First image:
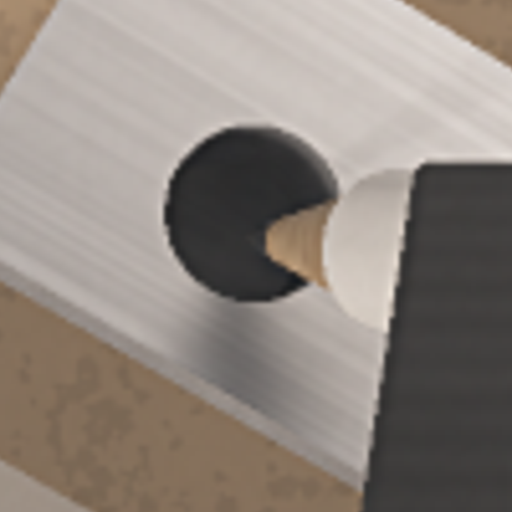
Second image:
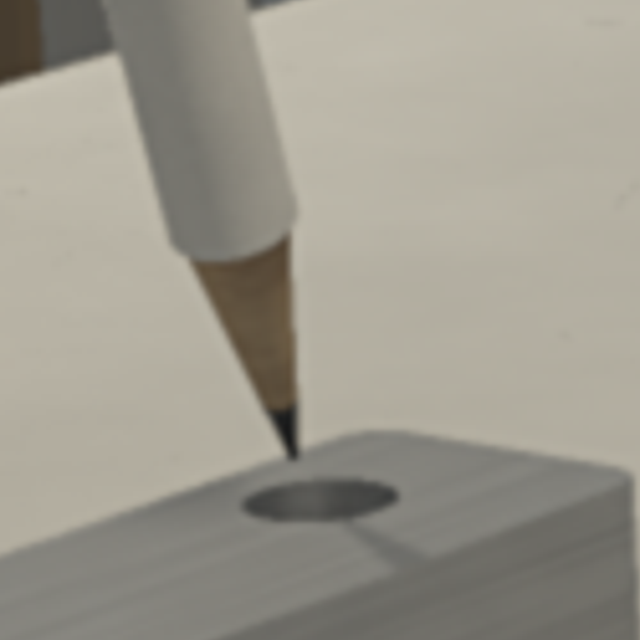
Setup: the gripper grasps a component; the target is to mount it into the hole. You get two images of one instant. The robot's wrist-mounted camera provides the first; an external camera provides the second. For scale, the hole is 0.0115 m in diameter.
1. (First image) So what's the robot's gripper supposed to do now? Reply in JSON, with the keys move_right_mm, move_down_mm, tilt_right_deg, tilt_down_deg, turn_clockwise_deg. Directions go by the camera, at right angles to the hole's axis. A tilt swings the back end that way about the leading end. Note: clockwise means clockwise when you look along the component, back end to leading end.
{"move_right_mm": 0.3, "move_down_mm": -1.8, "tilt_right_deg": -20, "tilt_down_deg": -5, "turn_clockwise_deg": 0}
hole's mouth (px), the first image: [254, 213]
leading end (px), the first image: [253, 238]
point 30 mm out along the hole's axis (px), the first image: [295, 179]
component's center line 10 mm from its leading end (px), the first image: [321, 244]
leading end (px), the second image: [294, 456]
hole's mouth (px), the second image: [320, 500]
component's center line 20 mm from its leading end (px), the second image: [233, 224]
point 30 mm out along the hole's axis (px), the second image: [292, 90]
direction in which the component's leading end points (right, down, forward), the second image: [0.21, 0.79, 0.57]
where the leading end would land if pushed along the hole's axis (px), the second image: [297, 499]
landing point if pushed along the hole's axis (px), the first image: [249, 241]
